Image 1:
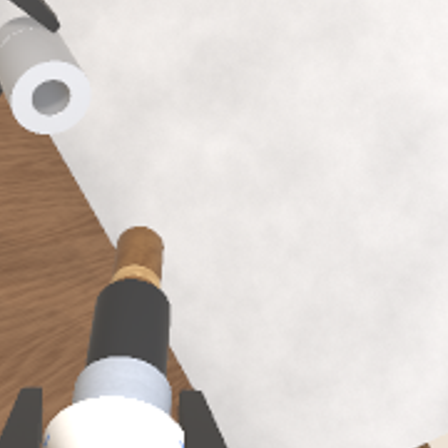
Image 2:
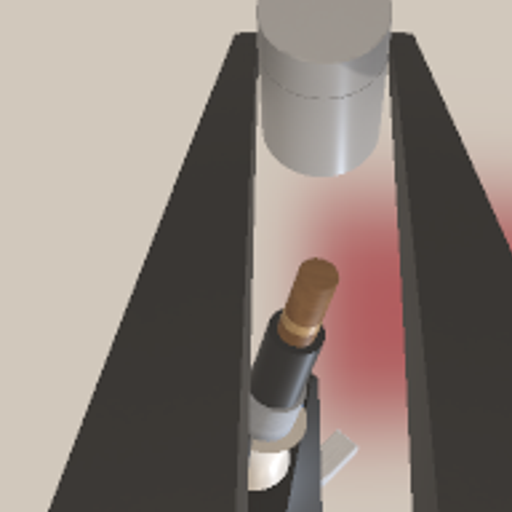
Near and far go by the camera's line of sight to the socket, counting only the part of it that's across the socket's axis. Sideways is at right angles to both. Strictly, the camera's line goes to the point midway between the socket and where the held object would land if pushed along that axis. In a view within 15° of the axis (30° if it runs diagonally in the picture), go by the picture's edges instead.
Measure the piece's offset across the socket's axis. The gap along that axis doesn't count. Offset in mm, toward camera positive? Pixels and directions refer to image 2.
-3 mm
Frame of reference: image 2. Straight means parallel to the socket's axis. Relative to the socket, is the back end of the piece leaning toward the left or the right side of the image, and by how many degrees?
Toward the left side, 13.0 degrees
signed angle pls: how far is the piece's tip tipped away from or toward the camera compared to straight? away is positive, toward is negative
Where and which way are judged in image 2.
+15.3°
